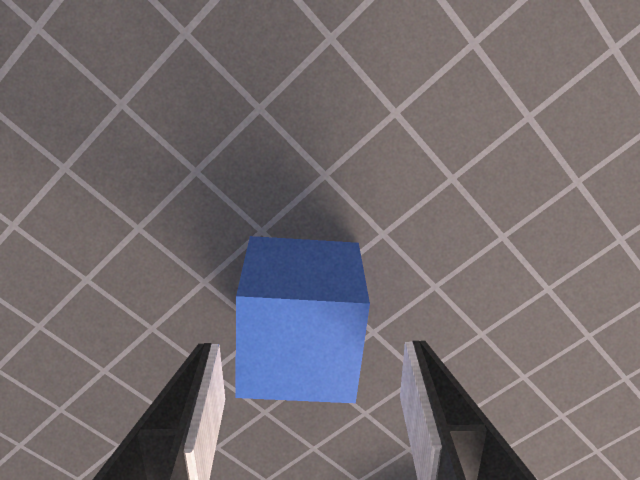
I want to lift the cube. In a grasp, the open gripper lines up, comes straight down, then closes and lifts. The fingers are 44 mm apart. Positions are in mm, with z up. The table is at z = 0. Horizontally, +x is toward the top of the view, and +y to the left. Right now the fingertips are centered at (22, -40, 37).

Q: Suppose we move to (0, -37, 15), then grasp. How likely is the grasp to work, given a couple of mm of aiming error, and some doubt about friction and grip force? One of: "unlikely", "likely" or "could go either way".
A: could go either way
